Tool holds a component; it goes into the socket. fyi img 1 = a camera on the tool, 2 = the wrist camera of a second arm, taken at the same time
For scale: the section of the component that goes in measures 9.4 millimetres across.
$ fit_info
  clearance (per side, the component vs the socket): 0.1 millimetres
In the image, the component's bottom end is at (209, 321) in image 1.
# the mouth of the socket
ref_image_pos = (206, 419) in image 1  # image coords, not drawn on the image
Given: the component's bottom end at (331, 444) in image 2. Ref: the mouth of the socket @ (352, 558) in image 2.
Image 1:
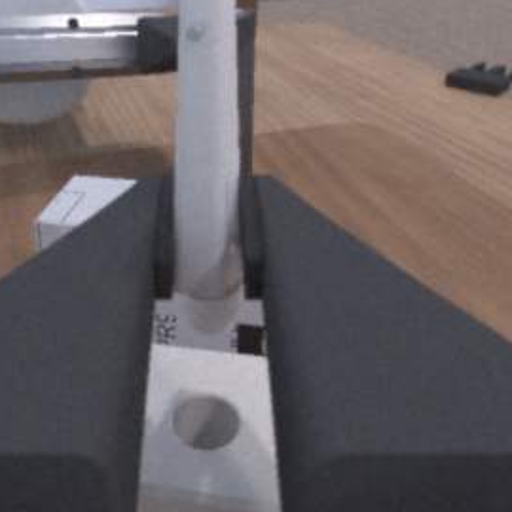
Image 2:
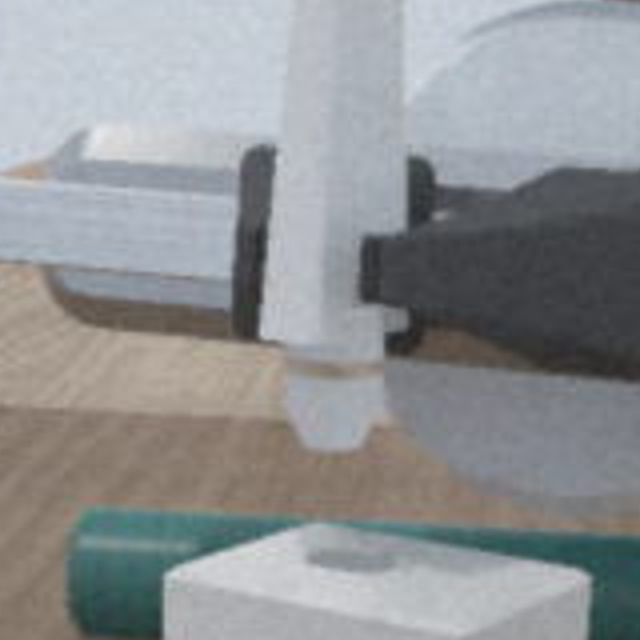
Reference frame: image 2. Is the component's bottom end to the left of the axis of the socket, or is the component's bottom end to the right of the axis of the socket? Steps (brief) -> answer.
Leading end at (331, 444), socket at (352, 558)
Gap along the axis ≈ 12.6 mm
Pushed straight in, it lands at (326, 570)
Its miss has a component of 24.7 px to the left
Scale that way ≈ 10.02 px/mm
Offset = 24.7 / 10.02 = 2.5 mm
Answer: left

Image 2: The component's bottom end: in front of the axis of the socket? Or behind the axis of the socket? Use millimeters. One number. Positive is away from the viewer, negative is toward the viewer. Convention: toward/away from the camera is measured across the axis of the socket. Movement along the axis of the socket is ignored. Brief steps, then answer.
Image 2: leading end at (331, 444), socket at (352, 558)
Image 1: leading end at (209, 321), socket at (206, 419)
Let g be the gap along the axis, d the offset away from image 2's camera, and s the offset to the right in image 2
s ≈ -2.5 mm
In image 2 it looks 11.0 mm out along the axis: 0.97 g + 0.25 d = 11.0
In image 1 it looks 12.7 mm out along the axis: 0.69 g - 0.67 d - 0.27 s = 12.7
Solving: g = 12.6 mm, d = -5.0 mm
Answer: -5.0
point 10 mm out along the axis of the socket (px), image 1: (206, 364)
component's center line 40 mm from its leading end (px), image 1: (208, 48)
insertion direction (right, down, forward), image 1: [0.00, 0.93, 0.37]
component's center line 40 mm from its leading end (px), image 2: (347, 21)
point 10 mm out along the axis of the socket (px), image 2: (356, 461)
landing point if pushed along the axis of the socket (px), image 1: (209, 390)

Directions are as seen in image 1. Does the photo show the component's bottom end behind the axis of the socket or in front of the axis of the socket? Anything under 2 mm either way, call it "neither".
behind

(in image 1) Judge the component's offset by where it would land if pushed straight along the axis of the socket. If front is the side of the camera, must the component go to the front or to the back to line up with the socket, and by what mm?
To the front, 5.6 mm.
